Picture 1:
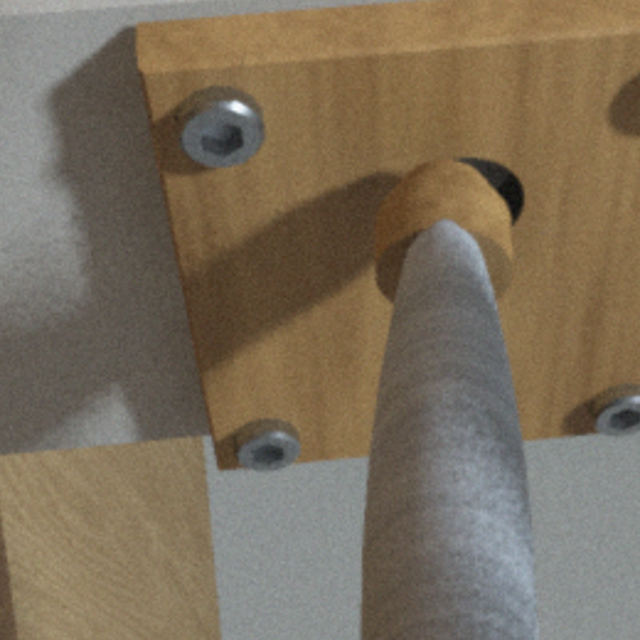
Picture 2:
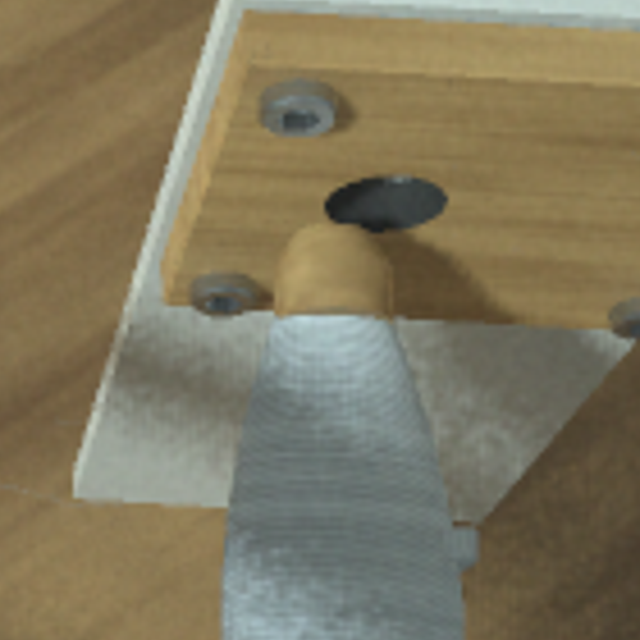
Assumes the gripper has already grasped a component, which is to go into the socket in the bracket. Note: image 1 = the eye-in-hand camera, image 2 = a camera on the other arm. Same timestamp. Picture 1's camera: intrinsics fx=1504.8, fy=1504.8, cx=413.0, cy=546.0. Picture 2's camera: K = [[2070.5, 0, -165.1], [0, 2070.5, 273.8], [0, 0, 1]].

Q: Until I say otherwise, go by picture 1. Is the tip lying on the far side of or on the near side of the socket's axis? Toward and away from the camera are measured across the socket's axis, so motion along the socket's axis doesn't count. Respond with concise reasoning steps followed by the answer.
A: Picture 1: tip at (442, 191), socket at (459, 206)
Picture 2: tip at (331, 237), socket at (385, 204)
Let g be the gap along the axis, d the offset away from picture 1's camera, and s the offset to the right in picture 1
s ≈ -1.2 mm
In picture 1 it looks -1.4 mm out along the axis: 0.73 g + 0.68 d = -1.4
In picture 2 it looks -5.1 mm across the axis (right is positive): 0.99 d + 0.12 s = -5.1
Solving: g = 2.7 mm, d = -5.0 mm
So: Near side
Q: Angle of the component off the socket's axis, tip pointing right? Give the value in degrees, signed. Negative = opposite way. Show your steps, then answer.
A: Tip at (442, 191)
30 mm back along its center line: (446, 503)
If it were straight, that would be at (496, 499)
The difference has a component of 49.7 px left
At about 14.06 px/mm, that's 49.7 / 14.06 = 3.5 mm
Its rear end leans asin(3.5 / 30) = 7° that way, so its tip points right
So: 7
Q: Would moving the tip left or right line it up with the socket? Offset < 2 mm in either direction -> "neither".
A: neither
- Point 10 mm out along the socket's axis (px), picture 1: (476, 296)
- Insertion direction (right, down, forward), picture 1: [-0.12, -0.85, 0.51]
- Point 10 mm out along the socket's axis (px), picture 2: (391, 300)
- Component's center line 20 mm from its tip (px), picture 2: (336, 443)
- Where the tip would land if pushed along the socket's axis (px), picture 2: (330, 211)
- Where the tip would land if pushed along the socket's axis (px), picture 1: (438, 167)
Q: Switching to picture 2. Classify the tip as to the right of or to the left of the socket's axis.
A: Left
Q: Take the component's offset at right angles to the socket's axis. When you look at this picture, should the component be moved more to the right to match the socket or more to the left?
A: right
